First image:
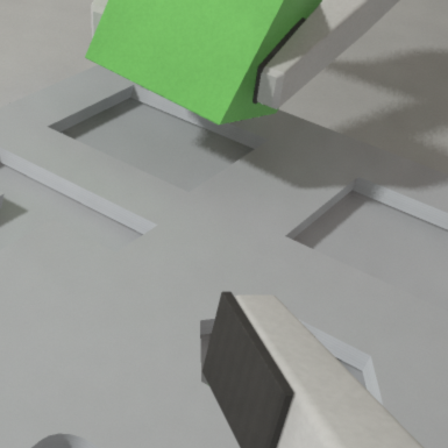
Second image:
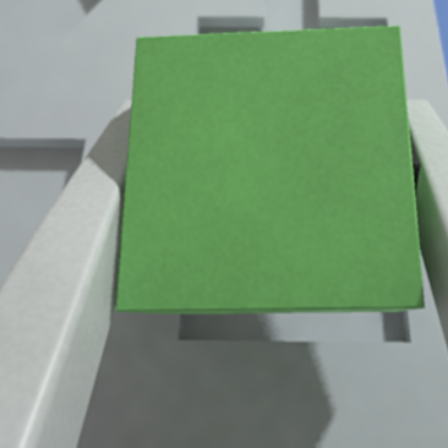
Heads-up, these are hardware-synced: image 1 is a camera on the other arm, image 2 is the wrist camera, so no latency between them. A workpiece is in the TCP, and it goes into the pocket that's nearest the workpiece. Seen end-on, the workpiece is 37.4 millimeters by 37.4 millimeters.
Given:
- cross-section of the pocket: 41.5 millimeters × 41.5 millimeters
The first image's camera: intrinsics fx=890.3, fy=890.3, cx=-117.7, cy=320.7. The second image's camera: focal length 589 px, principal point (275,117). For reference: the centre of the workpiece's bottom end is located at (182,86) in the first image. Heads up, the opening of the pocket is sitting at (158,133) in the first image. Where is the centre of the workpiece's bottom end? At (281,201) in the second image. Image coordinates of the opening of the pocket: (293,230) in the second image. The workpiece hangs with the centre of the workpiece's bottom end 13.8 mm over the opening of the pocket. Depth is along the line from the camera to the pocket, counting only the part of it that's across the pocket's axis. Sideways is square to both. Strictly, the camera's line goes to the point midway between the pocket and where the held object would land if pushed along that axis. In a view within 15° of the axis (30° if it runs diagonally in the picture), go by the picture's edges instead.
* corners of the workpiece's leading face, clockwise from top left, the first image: (84,58), (151,54), (275,114), (219,125)
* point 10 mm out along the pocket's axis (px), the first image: (169,97)
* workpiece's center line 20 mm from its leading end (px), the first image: (220,7)
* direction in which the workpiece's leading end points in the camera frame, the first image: [-0.28, 0.81, 0.52]
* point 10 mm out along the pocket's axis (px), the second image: (295,210)
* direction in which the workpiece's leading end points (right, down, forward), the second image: [0.08, 0.33, 0.94]
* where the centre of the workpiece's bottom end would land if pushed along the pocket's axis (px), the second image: (280,230)
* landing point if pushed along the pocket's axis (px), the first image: (167,136)
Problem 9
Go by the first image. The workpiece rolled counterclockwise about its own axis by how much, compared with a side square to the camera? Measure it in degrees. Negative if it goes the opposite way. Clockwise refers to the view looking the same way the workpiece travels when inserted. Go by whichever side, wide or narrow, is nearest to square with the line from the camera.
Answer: -20
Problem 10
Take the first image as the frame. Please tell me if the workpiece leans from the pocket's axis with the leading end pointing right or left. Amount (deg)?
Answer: left, 9 degrees
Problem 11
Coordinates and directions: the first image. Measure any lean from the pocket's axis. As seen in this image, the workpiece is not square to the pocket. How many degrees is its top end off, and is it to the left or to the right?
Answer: 9 degrees, to the right
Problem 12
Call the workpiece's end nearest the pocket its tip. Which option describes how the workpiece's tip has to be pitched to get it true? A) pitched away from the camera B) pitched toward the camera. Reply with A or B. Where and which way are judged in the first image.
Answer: A
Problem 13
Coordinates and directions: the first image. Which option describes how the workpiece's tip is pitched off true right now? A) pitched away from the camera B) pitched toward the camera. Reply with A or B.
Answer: B
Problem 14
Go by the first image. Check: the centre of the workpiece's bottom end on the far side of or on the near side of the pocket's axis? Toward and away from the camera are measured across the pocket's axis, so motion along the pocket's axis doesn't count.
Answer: near side
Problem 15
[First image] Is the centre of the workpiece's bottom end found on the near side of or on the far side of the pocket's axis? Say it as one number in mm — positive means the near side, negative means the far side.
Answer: 1
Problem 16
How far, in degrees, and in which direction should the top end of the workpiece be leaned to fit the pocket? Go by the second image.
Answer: 4° to the right
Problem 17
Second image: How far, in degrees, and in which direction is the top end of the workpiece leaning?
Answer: 4° to the left
